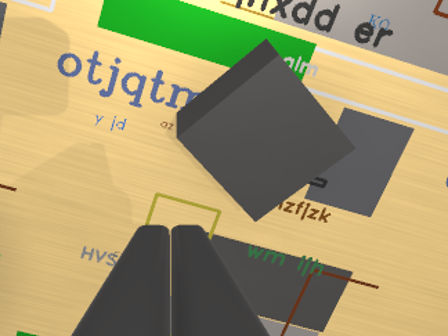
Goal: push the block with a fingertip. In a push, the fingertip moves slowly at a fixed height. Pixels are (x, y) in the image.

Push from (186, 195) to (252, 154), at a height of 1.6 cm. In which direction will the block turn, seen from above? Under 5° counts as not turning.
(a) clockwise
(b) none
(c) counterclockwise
c
